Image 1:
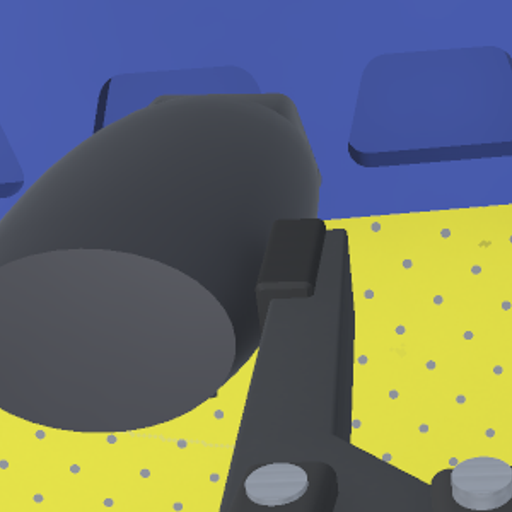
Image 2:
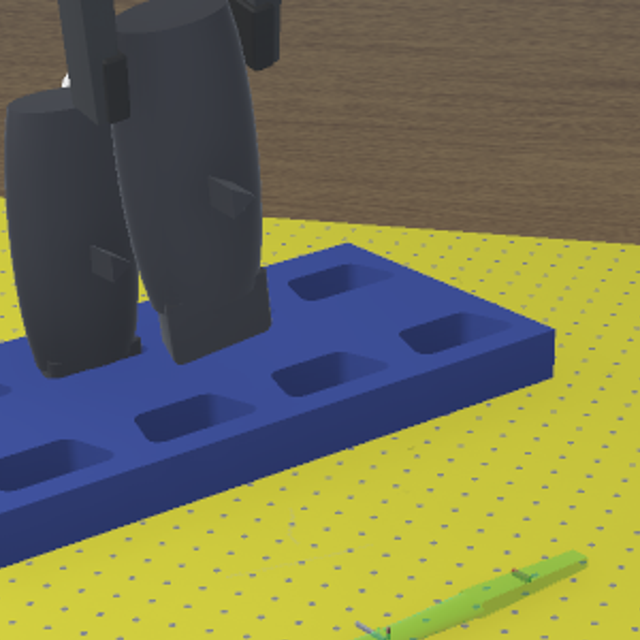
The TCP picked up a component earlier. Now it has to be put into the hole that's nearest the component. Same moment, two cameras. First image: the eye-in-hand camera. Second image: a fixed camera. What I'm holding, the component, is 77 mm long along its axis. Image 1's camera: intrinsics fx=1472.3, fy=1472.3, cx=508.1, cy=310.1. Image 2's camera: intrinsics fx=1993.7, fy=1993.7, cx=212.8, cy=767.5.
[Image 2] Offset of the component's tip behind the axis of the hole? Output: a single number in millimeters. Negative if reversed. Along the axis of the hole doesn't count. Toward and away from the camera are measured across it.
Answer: 4.4

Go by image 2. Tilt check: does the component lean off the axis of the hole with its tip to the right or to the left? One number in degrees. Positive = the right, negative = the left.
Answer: 3.6

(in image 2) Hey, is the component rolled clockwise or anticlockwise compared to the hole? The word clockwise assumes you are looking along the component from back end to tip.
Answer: clockwise

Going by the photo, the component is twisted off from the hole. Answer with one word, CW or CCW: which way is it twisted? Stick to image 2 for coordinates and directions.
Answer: CW

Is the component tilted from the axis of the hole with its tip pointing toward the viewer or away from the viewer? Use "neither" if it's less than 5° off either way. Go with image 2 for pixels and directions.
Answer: away

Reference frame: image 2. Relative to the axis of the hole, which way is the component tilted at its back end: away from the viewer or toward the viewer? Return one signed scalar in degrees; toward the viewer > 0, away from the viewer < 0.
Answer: 6.2

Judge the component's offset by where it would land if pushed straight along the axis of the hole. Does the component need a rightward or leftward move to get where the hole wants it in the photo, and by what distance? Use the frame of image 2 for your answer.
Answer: Leftward, 6.4 mm
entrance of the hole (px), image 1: [183, 126]
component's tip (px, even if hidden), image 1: [226, 141]
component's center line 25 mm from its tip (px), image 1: [194, 189]
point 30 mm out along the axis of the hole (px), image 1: [163, 165]
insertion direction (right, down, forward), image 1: [-0.12, -0.29, 0.95]
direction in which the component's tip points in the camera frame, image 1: [-0.01, -0.36, 0.93]
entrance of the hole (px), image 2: [189, 415]
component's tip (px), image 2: [211, 337]
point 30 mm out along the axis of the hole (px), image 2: [181, 295]
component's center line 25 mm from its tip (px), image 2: [198, 239]
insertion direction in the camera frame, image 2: [0.06, 0.83, 0.56]
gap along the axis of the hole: 17.6 mm
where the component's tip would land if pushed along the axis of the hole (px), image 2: [215, 406]
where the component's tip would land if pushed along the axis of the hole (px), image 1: [233, 120]
